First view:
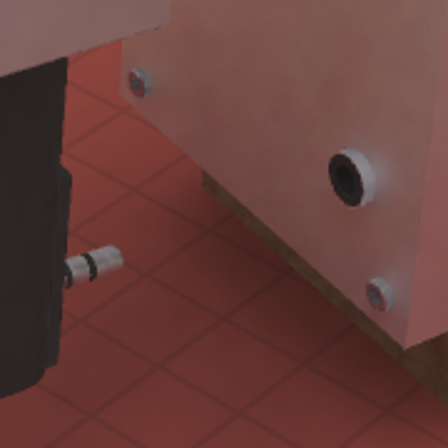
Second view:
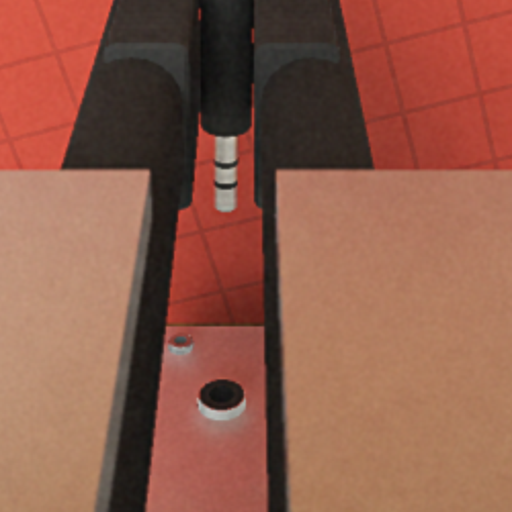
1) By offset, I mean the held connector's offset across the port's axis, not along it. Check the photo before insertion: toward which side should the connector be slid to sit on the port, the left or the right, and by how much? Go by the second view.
The left, 0.9 mm
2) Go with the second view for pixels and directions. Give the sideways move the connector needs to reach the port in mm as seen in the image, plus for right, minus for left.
-0.9 mm
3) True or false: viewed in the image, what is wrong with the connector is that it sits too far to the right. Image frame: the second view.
True
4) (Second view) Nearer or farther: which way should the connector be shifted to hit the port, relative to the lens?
Farther
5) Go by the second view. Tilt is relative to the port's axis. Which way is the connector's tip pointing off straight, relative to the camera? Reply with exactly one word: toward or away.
away
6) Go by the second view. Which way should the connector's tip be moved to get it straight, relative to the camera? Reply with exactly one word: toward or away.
toward
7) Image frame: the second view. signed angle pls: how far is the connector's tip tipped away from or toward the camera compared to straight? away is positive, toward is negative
+3°
